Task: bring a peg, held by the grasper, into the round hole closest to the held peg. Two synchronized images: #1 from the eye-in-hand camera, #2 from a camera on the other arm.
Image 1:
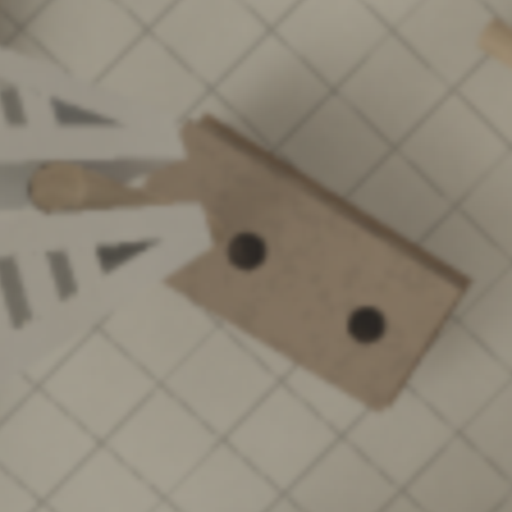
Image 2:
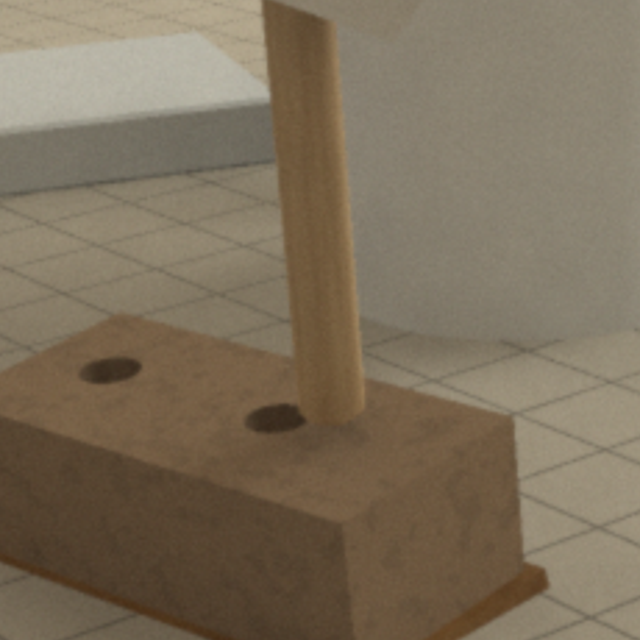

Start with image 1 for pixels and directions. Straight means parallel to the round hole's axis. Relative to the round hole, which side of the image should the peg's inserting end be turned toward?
Left

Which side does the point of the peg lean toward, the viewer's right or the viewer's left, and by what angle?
The viewer's right, 2.4°

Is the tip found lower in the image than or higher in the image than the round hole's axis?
higher

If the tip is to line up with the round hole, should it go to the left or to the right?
right

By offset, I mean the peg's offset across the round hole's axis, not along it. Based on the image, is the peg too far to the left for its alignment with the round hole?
Yes

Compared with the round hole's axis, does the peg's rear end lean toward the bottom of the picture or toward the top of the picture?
up
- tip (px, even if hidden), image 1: (206, 233)
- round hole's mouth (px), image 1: (247, 251)
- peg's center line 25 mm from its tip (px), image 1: (149, 216)
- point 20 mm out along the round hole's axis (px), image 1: (216, 262)
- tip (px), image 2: (332, 411)
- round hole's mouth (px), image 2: (276, 418)
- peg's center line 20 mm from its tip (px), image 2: (311, 164)
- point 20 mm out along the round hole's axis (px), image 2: (246, 163)
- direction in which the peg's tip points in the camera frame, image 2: [0.08, 0.84, 0.54]
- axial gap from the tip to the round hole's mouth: 1.6 mm
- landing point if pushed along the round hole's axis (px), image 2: (334, 430)
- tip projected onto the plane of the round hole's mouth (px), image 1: (208, 233)
